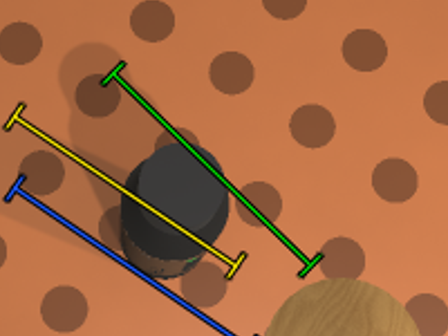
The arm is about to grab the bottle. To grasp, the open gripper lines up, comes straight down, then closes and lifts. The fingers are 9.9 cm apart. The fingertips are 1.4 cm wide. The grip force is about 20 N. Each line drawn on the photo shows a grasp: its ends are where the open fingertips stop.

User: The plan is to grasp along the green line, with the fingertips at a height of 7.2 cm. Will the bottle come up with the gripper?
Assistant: No
